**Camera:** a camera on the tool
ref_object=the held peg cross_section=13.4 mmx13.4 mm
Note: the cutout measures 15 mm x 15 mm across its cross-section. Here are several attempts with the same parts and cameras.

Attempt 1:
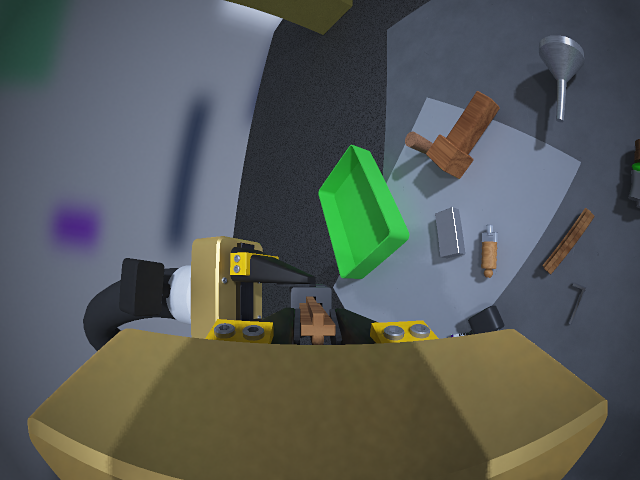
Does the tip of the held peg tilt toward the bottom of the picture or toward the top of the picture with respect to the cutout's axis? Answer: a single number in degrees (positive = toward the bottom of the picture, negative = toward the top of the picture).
-1
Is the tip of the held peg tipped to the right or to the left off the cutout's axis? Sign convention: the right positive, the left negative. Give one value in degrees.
+1
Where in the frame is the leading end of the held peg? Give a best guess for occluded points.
(309, 306)
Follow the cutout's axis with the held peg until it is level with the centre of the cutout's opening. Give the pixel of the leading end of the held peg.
(308, 305)
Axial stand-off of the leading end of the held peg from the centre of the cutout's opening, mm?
Can't tell exactly when looking along the axis: roughly 0 to 13 mm. A side view would help.

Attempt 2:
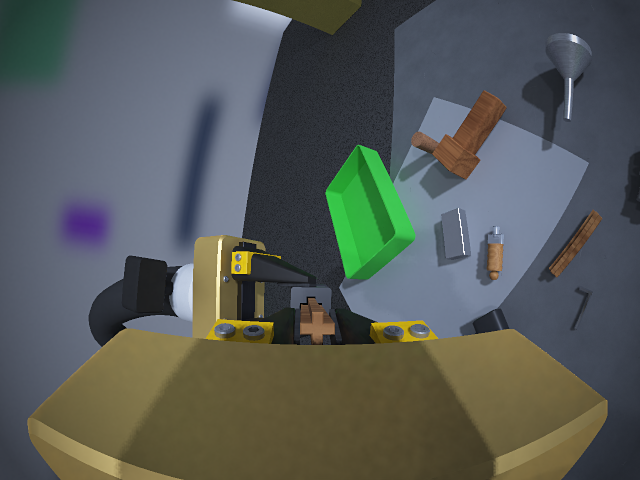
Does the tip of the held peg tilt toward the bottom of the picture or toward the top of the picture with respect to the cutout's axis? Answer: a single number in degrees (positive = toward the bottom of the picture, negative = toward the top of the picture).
0
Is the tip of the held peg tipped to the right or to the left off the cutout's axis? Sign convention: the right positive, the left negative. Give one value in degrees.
0
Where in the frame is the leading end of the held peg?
(311, 308)
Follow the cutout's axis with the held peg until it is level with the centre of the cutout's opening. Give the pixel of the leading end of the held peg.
(310, 307)
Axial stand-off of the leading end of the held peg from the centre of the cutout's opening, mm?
Can't tell exactly when looking along the axis: roughly 0 to 12 mm. A side view would help.

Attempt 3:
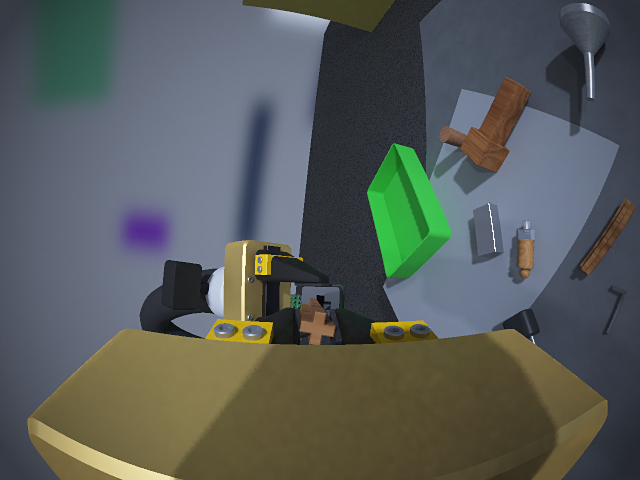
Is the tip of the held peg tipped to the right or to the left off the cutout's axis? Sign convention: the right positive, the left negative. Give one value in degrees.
-13
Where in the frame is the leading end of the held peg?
(310, 308)
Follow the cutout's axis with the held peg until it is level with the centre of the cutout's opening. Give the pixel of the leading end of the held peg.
(315, 305)
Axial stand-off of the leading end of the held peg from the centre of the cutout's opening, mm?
Can't tell exactly when looking along the axis: roughly 6 to 27 mm. A side view would help.
